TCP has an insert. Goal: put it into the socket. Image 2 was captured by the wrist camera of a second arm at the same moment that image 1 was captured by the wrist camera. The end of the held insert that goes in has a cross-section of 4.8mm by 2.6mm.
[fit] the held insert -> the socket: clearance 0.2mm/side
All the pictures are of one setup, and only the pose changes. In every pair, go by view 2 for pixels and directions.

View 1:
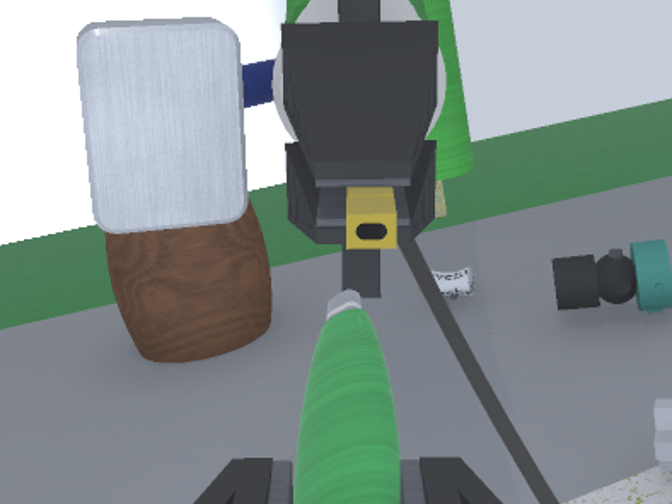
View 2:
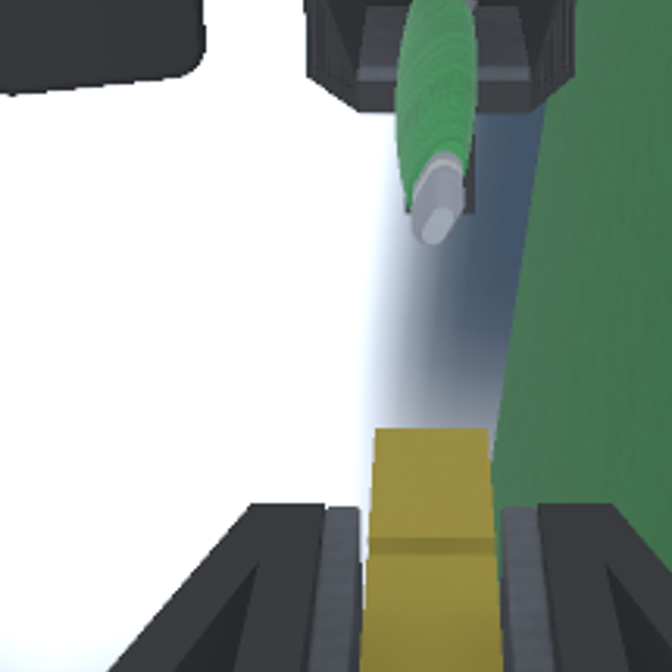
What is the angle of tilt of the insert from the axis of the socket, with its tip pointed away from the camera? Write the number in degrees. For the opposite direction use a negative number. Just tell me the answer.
-1
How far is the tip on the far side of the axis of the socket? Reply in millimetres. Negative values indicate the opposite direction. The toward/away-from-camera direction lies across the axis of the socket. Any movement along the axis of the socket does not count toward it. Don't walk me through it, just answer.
-4
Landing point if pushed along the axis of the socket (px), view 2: [439, 426]
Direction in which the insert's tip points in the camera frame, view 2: [0.00, 0.27, -0.96]

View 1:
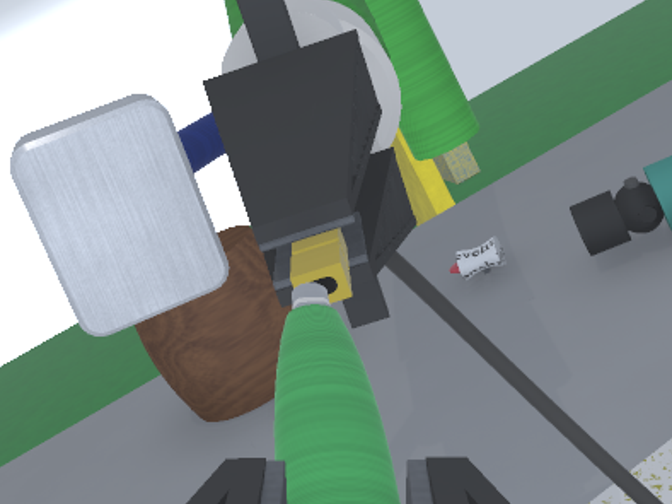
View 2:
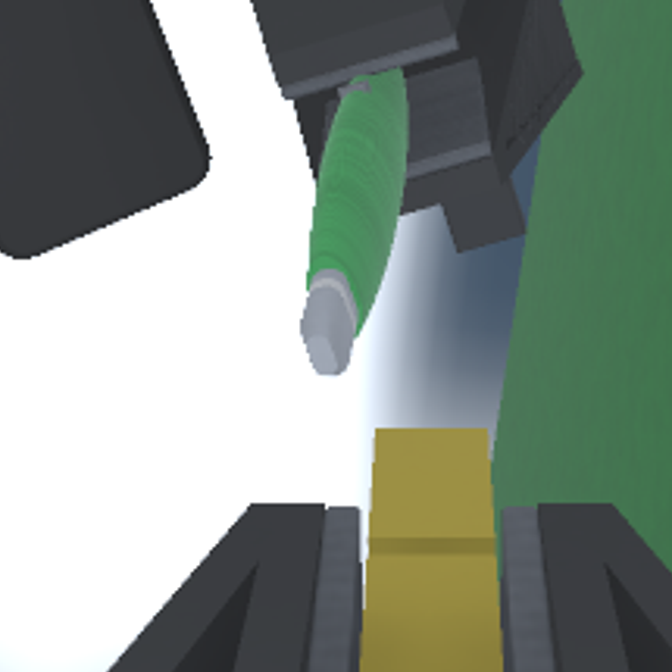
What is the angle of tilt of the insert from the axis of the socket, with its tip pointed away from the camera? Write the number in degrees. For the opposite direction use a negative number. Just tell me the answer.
-3
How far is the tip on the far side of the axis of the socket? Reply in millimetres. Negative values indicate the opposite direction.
1
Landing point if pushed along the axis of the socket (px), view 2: [302, 501]
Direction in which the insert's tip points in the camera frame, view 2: [-0.04, 0.24, -0.97]

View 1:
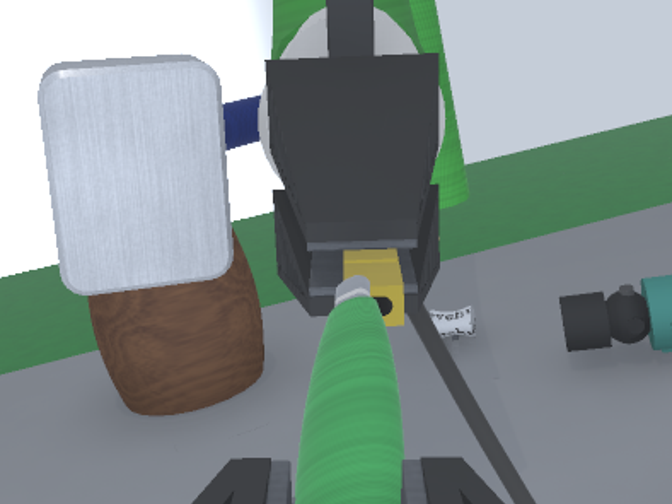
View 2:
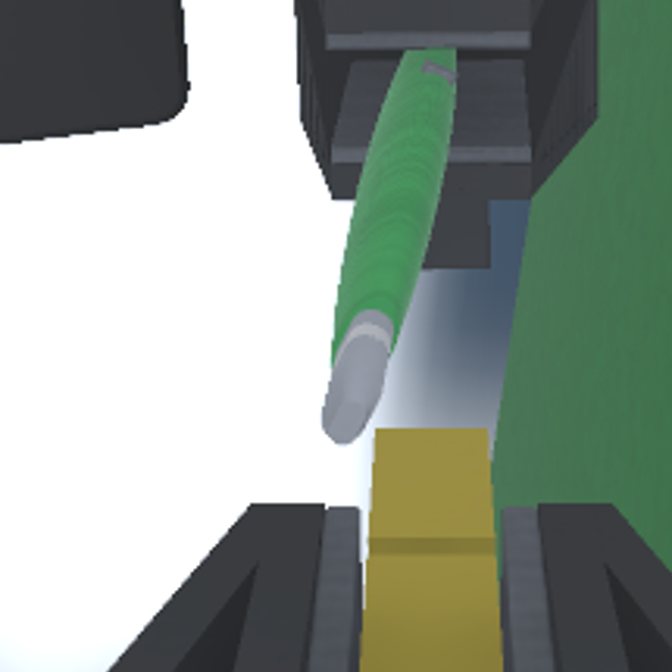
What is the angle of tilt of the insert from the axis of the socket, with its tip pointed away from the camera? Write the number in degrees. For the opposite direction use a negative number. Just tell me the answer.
2
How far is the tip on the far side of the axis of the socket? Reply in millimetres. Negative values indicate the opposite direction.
-3
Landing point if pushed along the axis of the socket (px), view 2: [344, 448]
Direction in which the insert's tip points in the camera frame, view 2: [-0.07, 0.31, -0.95]

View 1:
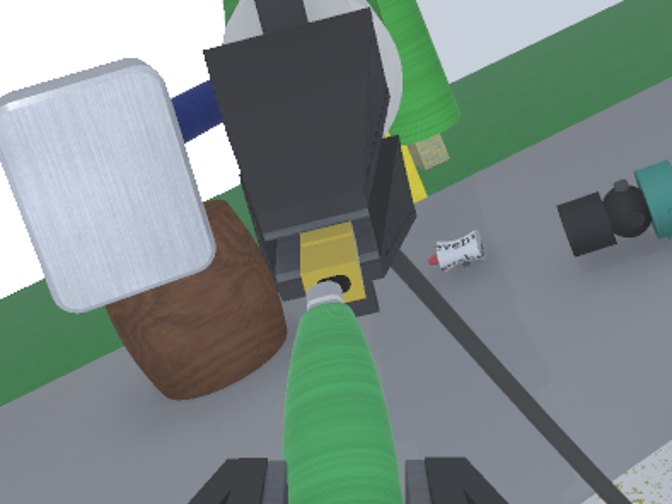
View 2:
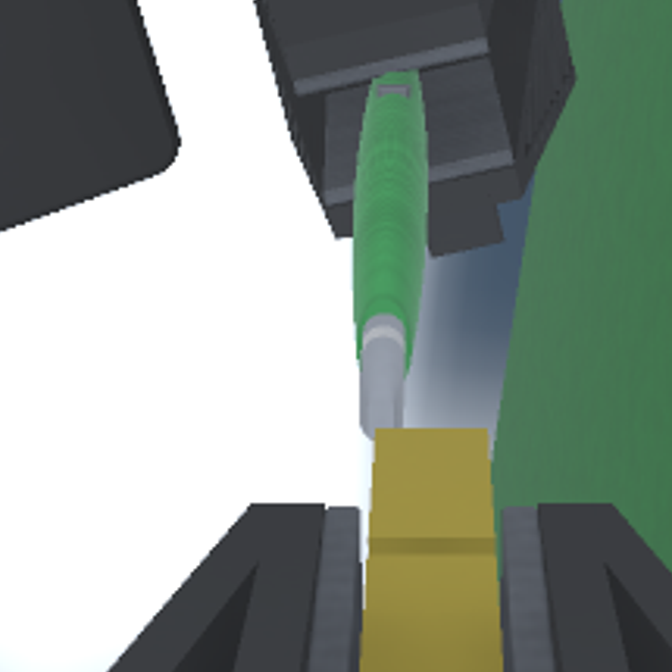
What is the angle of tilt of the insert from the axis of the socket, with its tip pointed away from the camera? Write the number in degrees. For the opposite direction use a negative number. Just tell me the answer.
0
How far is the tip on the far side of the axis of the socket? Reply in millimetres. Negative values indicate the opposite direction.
-1
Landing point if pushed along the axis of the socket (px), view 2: [377, 481]
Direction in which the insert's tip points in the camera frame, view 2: [0.01, 0.28, -0.96]
